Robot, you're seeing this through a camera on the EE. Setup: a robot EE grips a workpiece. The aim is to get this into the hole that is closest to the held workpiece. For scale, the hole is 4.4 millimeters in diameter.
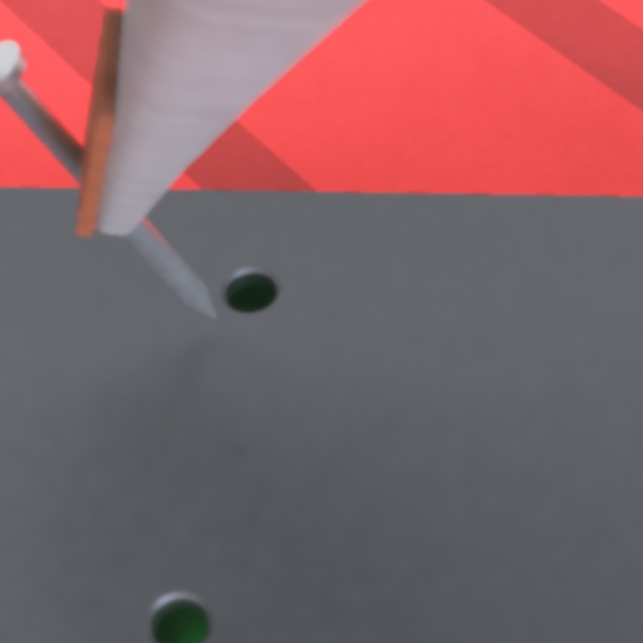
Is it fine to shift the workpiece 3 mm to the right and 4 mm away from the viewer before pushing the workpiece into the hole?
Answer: No. Swing the workpiece's tail end 21° to the right and 4° toward the viewer, pivoting on its leading end. Then make that move, and slide it straight in.

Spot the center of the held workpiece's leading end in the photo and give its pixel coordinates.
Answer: [215, 316]

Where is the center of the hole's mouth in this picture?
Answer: [250, 289]

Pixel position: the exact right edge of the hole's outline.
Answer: [276, 284]

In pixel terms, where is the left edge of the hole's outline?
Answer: [225, 294]

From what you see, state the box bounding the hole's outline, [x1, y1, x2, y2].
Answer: [224, 270, 276, 309]

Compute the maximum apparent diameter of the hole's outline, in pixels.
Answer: 52 px

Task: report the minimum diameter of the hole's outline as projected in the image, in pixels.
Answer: 39 px

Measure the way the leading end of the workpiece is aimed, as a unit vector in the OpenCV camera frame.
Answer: [0.60, 0.51, 0.62]

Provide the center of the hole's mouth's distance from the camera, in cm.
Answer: 12.8 cm

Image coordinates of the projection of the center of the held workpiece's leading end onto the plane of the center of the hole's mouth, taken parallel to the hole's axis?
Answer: [218, 331]

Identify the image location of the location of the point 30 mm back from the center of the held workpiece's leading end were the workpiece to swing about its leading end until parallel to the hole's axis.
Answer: [158, 42]
